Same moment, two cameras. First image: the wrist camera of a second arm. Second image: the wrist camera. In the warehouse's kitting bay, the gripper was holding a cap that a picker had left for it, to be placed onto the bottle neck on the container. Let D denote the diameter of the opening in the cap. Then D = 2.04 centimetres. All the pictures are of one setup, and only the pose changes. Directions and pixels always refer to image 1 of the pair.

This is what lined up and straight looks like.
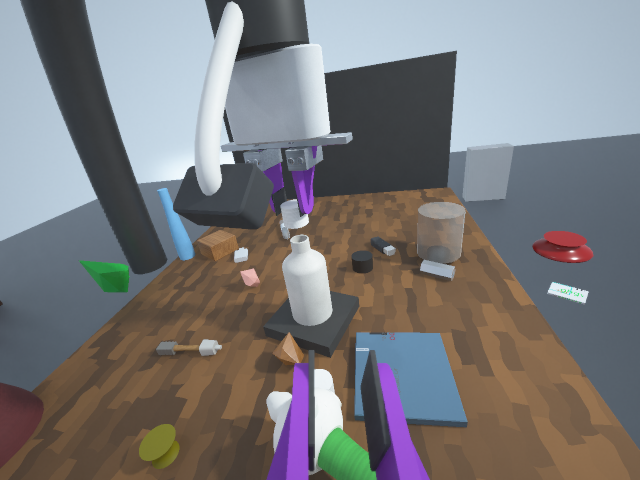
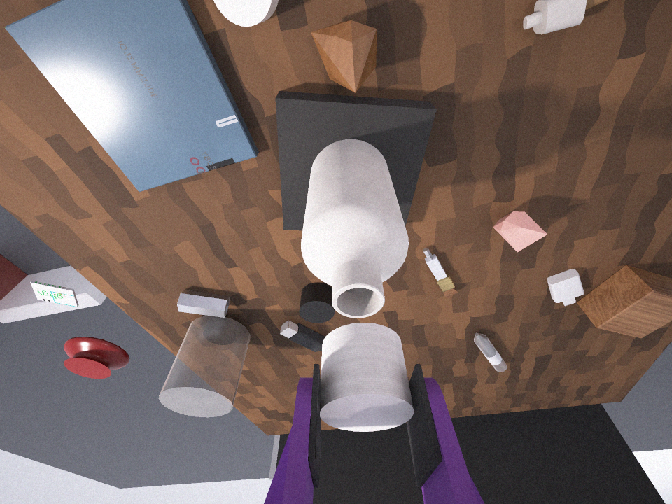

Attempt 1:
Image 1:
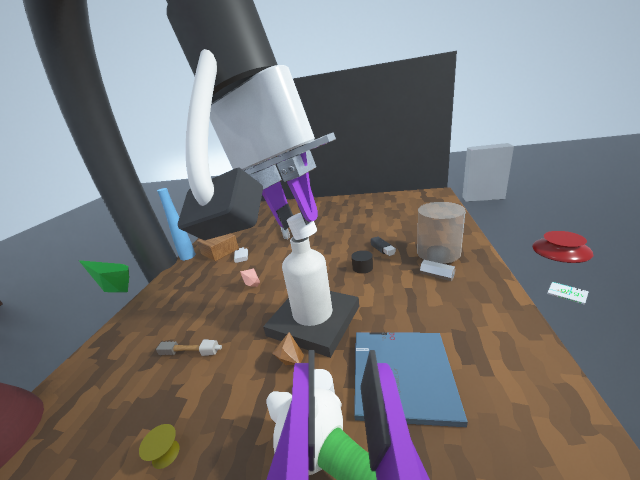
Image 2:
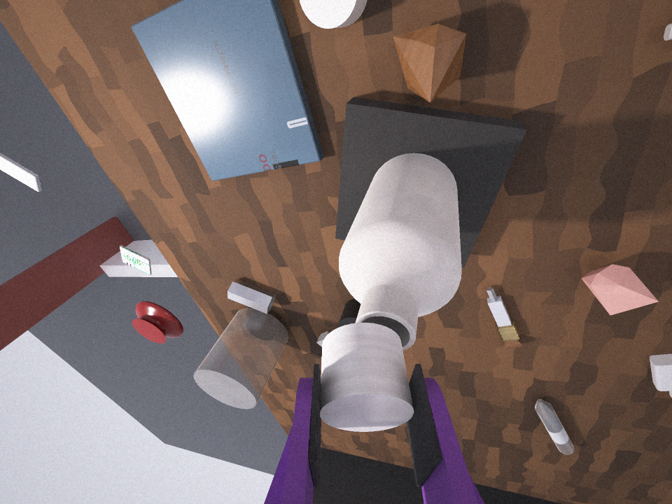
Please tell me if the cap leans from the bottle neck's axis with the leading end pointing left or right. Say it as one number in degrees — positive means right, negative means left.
13
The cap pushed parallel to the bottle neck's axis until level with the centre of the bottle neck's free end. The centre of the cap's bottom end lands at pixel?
[306, 237]

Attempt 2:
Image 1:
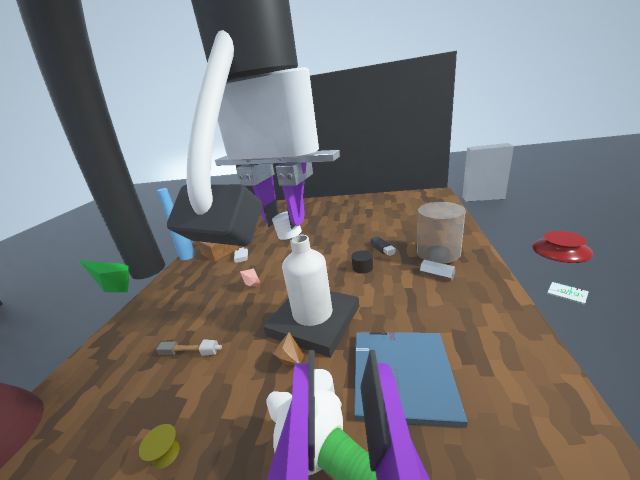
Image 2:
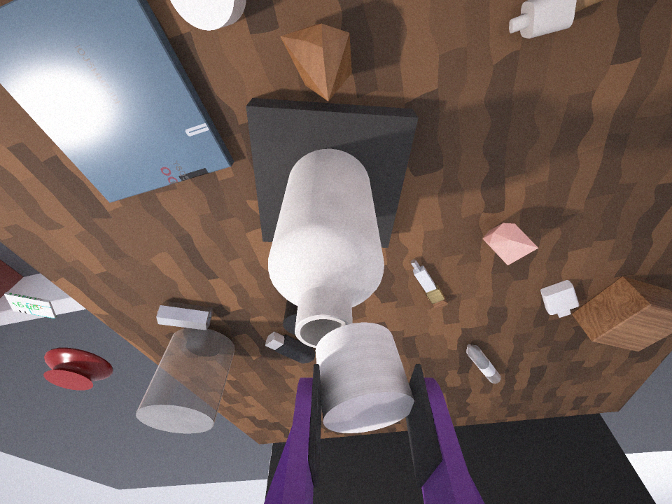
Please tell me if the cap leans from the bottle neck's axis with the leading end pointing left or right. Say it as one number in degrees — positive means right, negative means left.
7
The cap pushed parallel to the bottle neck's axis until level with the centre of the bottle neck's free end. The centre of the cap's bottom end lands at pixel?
[290, 238]
